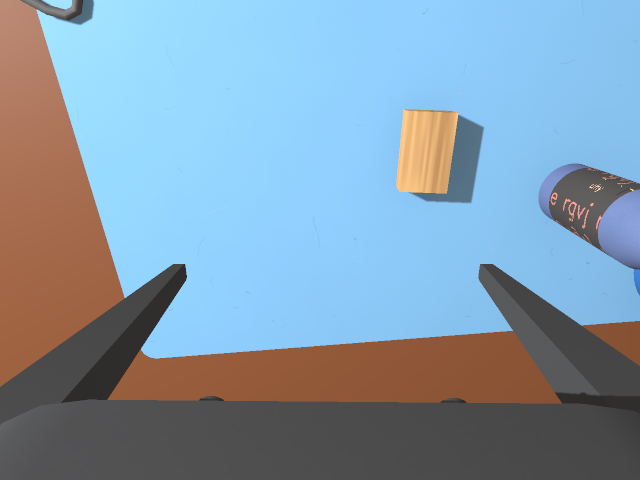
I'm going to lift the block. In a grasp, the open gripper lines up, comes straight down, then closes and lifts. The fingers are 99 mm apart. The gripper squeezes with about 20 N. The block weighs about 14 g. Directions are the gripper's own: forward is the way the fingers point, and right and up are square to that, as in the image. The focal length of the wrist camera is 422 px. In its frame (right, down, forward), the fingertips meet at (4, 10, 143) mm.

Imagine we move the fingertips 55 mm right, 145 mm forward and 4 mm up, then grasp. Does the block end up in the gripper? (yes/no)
yes

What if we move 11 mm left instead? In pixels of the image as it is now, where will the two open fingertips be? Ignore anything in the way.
(155, 270) and (446, 270)

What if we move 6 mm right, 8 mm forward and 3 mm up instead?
(209, 254) and (490, 254)

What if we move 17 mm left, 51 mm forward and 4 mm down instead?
(186, 232) and (404, 232)

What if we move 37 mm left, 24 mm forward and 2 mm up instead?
(111, 239) and (363, 239)
